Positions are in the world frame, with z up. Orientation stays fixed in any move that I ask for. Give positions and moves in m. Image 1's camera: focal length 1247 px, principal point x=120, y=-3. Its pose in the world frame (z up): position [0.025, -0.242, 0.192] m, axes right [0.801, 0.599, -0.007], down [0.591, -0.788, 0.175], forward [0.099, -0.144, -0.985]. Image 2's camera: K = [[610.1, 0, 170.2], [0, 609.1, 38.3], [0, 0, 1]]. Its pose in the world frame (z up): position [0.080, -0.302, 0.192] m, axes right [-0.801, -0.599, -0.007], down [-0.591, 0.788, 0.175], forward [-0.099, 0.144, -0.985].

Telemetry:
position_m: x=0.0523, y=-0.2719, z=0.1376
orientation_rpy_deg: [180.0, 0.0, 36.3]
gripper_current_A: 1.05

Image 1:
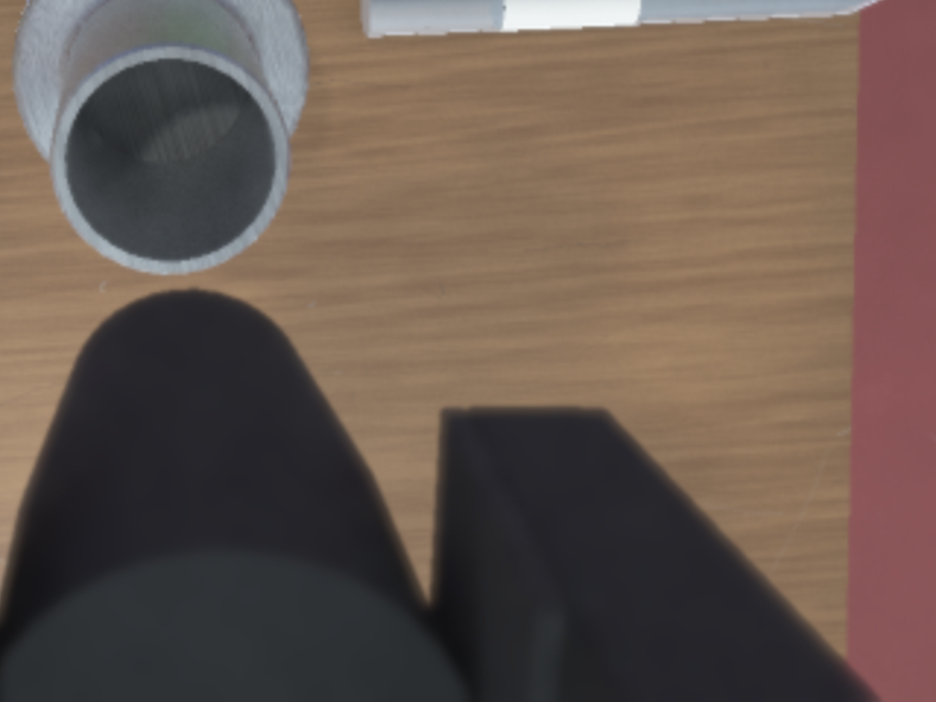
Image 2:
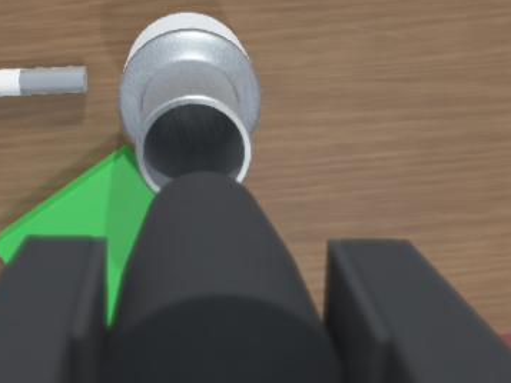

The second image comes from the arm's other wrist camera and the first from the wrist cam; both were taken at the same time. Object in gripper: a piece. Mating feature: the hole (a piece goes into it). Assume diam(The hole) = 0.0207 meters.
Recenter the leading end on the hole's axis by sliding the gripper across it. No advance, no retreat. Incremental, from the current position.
x=-0.0025, y=0.0035, z=0.0000

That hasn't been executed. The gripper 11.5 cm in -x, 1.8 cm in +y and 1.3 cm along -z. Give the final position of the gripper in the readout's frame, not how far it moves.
x=-0.0627, y=-0.2539, z=0.1246
